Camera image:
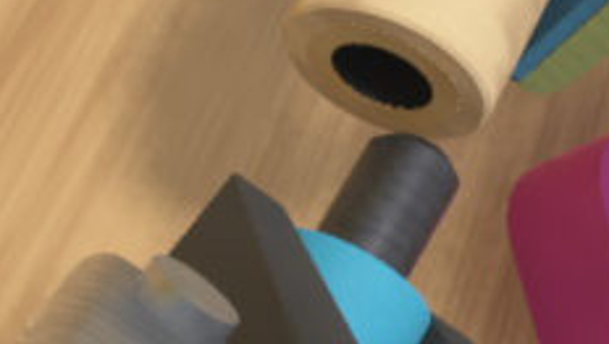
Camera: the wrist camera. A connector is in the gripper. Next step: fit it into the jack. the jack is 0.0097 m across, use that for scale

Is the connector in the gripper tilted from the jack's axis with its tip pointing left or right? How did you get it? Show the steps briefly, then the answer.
Tip at [419, 154]
10 mm back along its center line: [367, 243]
If it were straight, that would be at [371, 246]
The difference has a component of 5.3 px left
At about 11.56 px/mm, that's 5.3 / 11.56 = 0.5 mm
Its tail end leans asin(0.5 / 10) = 3° that way, so its tip points right
Answer: Right
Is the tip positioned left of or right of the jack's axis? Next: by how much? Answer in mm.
Right, 6.1 mm
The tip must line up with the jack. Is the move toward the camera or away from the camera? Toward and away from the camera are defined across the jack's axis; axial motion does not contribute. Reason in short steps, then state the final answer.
Tip at [419, 154], jack at [381, 76]
Gap along the axis ≈ 3.1 mm
Pushed straight in, it lands at [433, 126]
Its miss has a component of 22.6 px away from the camera
Scale that way ≈ 5.33 px/mm
Offset = 22.6 / 5.33 = 4.2 mm
Answer: Toward
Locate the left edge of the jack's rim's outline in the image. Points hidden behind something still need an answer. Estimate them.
[331, 53]
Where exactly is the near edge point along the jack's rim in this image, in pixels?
[393, 51]
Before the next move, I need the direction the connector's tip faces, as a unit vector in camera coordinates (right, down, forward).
[0.53, -0.81, 0.25]
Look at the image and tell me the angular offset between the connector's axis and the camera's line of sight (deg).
63°
